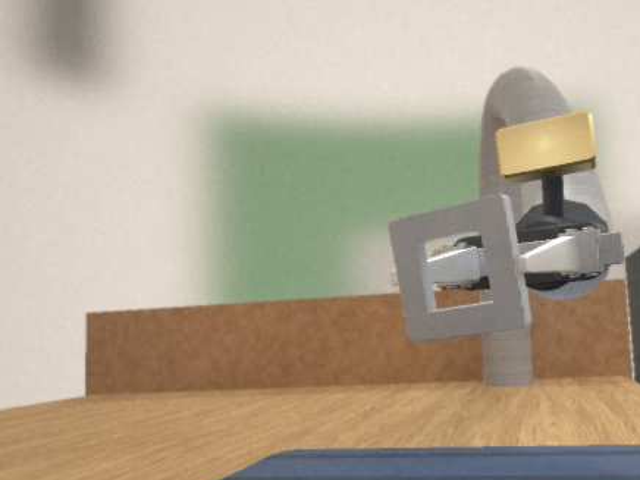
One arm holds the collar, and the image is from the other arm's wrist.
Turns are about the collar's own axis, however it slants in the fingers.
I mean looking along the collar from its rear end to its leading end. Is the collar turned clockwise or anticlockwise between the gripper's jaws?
clockwise

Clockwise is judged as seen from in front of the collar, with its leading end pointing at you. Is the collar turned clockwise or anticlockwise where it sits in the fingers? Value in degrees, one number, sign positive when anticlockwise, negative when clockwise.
4

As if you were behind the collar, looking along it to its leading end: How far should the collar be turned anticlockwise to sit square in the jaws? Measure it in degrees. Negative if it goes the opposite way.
4

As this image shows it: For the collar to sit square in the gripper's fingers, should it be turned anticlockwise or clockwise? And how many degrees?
4° clockwise
